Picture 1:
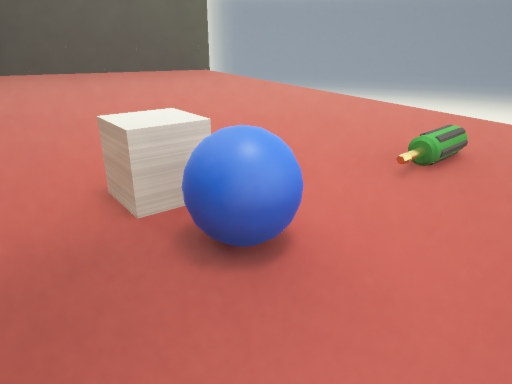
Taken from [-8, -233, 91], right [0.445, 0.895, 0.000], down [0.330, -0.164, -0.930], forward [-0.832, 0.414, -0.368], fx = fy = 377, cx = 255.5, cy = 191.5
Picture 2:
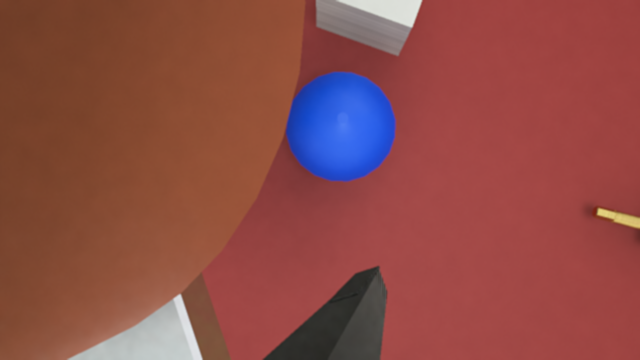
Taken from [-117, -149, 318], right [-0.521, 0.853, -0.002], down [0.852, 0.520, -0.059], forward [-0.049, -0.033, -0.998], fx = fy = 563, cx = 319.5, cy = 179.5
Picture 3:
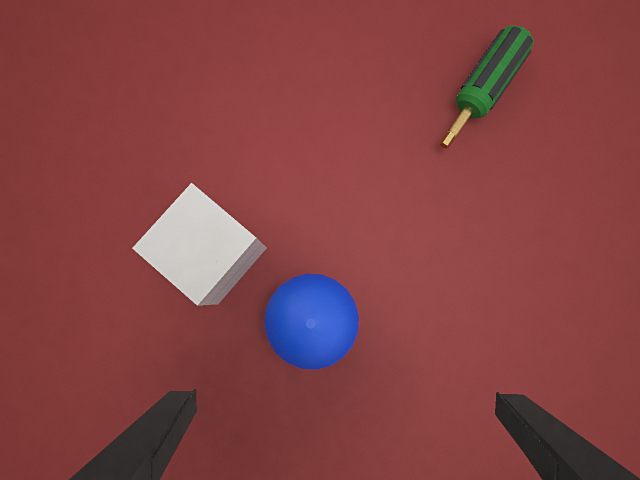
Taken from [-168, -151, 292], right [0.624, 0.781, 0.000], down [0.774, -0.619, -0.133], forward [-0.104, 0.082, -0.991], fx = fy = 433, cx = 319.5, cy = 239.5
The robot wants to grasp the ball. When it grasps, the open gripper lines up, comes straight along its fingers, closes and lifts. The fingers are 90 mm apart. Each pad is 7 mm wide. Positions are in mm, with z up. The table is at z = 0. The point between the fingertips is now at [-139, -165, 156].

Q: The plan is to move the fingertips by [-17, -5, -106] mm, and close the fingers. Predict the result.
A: It slips out of the fingers as they lift.

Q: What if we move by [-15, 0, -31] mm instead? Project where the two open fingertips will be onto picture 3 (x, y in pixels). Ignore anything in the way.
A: [196, 346] and [435, 349]

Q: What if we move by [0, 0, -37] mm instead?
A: [223, 377] and [456, 380]
